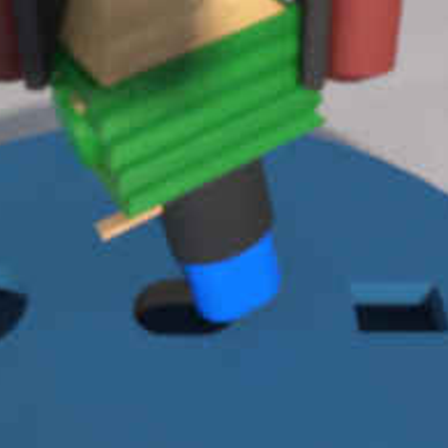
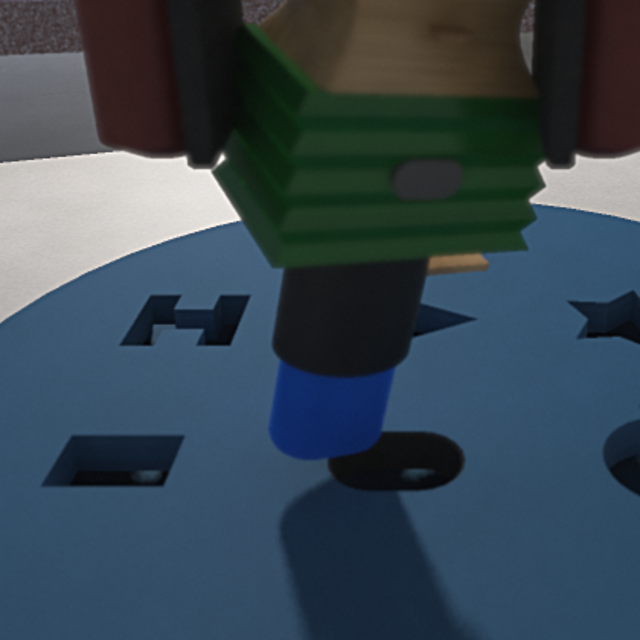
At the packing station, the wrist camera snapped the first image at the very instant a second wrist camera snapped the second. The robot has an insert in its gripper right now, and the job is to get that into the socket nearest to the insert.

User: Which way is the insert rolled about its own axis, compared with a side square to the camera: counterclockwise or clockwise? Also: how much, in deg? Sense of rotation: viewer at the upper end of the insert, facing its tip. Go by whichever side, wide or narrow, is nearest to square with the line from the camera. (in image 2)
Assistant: Counterclockwise, 28.9 deg
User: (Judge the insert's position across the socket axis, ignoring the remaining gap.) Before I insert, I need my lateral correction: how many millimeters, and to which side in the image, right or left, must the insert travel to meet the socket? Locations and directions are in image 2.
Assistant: 7.5 mm, right
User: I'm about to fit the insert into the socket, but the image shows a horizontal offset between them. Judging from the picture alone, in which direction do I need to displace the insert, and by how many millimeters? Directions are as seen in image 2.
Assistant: Right, 7.5 mm.
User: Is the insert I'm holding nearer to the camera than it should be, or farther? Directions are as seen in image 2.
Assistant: It's farther than it should be.
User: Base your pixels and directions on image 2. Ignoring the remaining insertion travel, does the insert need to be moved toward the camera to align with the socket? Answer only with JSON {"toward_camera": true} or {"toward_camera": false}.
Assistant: {"toward_camera": true}
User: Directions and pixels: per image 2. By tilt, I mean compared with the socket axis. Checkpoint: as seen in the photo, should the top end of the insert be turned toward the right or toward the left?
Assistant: left
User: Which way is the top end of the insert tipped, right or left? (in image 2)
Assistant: It's tipped right.
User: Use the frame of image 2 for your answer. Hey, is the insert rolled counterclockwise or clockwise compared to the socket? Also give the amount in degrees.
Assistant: Counterclockwise, 28.5 deg
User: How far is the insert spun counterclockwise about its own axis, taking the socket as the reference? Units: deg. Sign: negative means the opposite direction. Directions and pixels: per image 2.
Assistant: 28.5
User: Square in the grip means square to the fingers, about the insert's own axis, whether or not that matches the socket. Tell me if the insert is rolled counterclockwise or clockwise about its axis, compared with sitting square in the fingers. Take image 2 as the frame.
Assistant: Counterclockwise
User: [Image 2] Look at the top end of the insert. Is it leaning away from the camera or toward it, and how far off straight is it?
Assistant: Toward the camera, 3.9 degrees
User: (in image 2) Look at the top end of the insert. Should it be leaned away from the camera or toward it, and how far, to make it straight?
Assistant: Away from the camera, 3.9 degrees
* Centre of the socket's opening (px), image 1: (184, 306)
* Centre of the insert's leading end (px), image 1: (239, 292)
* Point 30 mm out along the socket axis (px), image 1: (178, 133)
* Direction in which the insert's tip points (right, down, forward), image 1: [0.20, 0.85, 0.49]
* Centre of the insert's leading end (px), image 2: (324, 433)
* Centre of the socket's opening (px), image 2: (396, 459)
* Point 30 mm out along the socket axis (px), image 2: (391, 199)
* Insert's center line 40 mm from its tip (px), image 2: (394, 79)
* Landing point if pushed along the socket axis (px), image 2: (326, 457)
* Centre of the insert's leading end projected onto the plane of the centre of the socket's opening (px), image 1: (238, 308)
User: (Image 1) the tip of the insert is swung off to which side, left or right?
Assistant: right
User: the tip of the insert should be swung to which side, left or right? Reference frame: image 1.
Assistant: left
